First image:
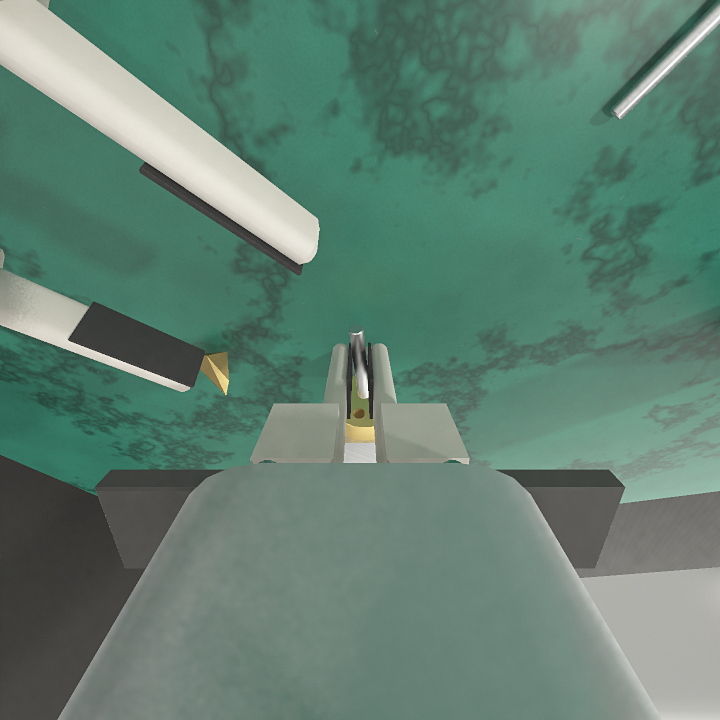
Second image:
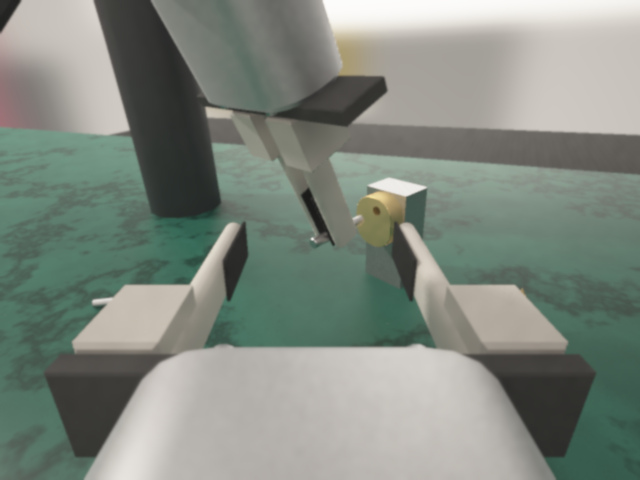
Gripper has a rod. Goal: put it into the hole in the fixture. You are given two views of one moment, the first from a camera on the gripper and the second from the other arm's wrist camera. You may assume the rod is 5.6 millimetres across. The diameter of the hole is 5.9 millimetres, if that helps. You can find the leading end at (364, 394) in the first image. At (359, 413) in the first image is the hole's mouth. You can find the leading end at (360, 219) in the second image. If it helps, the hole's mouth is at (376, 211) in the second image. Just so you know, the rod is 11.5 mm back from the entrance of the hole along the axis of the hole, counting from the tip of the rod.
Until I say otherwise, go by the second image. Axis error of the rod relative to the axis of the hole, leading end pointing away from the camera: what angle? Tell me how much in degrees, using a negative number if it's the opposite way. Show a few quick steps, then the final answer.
If it were straight, the rod would be seen about 47° from end-on
It's seen about 43° from end-on
Its rear end leans 47 - 43 = 4° toward the camera, so its leading end points away from the camera
Final answer: 4
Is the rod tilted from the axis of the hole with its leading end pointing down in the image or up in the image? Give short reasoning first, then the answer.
Leading end at (360, 219)
30 mm back along its center line: (326, 236)
If it were straight, that would be at (323, 235)
The difference has a component of 2.2 px down in the image
At about 1.84 px/mm, that's 2.2 / 1.84 = 1.2 mm
Its rear end leans asin(1.2 / 30) = 2° that way, so its leading end points up in the image
Final answer: up
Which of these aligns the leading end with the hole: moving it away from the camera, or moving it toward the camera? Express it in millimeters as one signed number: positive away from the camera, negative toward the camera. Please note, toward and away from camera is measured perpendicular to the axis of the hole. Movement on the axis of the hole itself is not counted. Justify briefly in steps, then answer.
The second image: leading end at (360, 219), hole at (376, 211)
The first image: leading end at (364, 394), hole at (359, 413)
Let g be the gap along the axis, d the offset away from the second image's camera, and s the offset downward in the second image
s ≈ 1.0 mm
In the second image it looks 10.5 mm out along the axis: 0.7 g + 0.72 d = 10.5
In the first image it looks 2.3 mm across the axis (right is positive): 0.85 d - 0.53 s = 2.3
Solving: g = 11.6 mm, d = 3.3 mm
Final answer: -3.3
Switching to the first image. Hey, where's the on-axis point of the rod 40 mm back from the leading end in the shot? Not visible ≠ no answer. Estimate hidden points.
(356, 330)
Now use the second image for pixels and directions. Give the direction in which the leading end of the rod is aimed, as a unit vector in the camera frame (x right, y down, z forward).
[0.68, -0.34, 0.65]
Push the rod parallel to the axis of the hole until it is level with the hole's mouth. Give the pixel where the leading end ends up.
(373, 214)
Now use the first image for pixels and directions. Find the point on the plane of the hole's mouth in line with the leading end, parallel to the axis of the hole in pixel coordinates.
(363, 408)
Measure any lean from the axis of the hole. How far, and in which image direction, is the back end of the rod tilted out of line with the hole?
5° to the left
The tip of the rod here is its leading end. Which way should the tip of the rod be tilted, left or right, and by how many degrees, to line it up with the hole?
Left, 5 degrees
